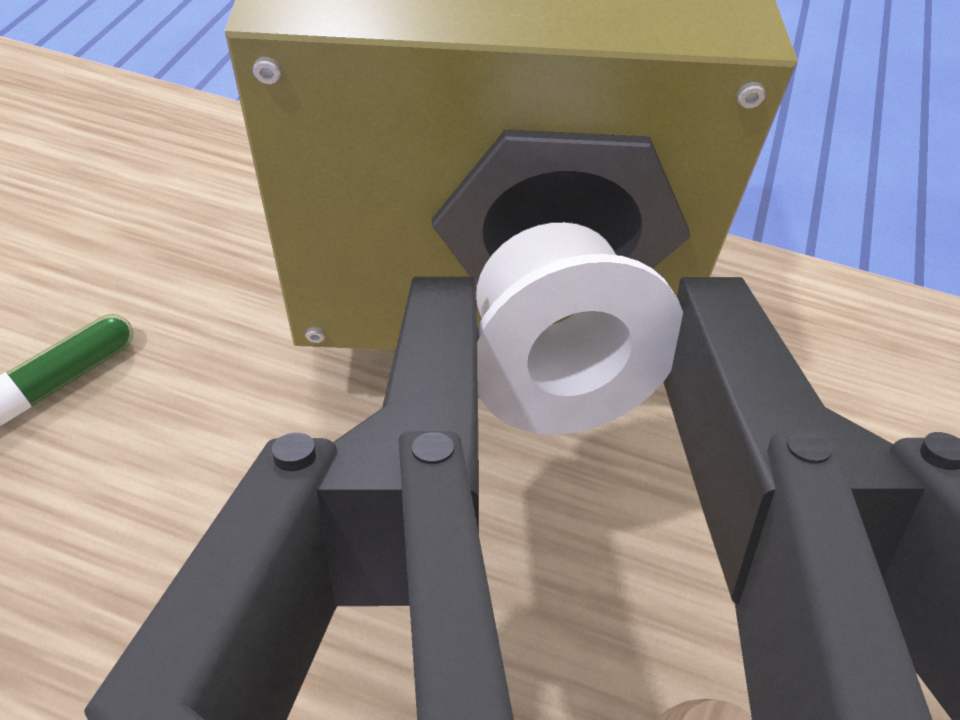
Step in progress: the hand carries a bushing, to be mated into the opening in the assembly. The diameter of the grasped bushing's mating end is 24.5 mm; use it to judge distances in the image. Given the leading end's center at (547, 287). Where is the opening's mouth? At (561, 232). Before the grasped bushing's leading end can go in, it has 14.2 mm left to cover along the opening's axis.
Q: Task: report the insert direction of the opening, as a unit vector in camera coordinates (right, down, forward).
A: [0.01, -0.80, 0.59]

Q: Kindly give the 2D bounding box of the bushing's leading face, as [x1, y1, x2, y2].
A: [476, 222, 617, 344]

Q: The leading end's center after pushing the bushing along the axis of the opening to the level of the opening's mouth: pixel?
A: (545, 227)

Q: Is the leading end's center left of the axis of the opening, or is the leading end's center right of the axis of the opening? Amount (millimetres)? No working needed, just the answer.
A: 3 mm left

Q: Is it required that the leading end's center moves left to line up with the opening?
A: No

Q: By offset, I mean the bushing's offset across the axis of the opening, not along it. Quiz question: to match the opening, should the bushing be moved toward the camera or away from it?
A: Away from it

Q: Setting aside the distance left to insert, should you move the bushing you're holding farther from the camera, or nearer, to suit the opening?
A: Farther

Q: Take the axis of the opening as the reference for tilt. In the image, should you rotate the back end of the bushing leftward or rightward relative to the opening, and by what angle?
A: Leftward, 14°

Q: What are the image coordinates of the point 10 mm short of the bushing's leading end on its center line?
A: (564, 322)

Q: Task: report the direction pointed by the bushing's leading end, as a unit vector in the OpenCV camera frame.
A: [-0.20, -0.63, 0.75]

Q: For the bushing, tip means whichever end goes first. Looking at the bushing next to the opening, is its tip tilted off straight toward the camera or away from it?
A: Its tip is tilted off away from the camera.
